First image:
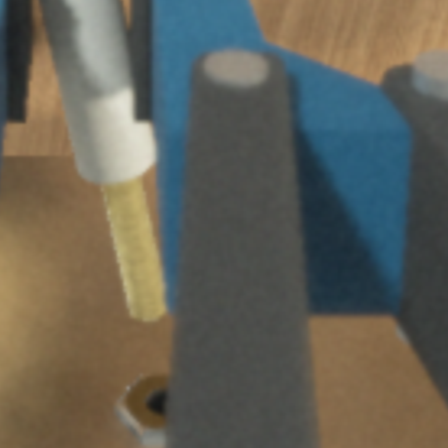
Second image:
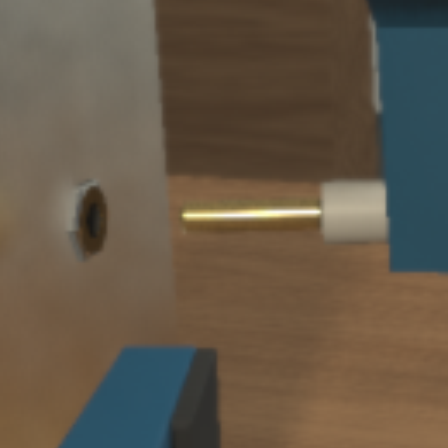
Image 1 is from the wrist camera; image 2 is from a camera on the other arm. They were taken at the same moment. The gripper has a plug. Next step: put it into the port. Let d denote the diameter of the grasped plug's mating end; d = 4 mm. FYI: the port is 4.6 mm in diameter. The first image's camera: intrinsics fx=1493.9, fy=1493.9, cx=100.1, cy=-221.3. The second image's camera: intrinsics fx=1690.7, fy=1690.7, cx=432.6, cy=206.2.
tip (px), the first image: [150, 312]
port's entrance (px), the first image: [166, 402]
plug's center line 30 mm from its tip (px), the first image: [92, 54]
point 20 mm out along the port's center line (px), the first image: [169, 237]
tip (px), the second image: [181, 217]
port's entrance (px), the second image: [93, 220]
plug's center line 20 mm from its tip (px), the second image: [340, 213]
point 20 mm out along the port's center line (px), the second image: [244, 222]
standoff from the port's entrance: 11 mm
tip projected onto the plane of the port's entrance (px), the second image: [99, 216]
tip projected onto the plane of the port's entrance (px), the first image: [149, 402]
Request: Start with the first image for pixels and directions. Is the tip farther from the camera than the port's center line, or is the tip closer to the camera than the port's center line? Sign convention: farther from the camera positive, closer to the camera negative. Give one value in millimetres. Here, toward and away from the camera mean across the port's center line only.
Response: 0
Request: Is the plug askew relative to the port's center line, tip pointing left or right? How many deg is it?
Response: right, 11°
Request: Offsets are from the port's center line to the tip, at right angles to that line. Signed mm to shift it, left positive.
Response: -2 mm
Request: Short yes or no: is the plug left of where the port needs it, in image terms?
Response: Yes
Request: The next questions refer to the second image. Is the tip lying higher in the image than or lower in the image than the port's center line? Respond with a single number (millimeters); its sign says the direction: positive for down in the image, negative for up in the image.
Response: 0
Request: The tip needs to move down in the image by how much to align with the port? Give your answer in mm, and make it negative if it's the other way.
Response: 0
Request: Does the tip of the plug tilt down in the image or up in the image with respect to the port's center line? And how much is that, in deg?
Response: down, 2°
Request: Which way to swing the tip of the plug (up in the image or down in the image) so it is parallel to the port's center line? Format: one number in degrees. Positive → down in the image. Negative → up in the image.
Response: -2
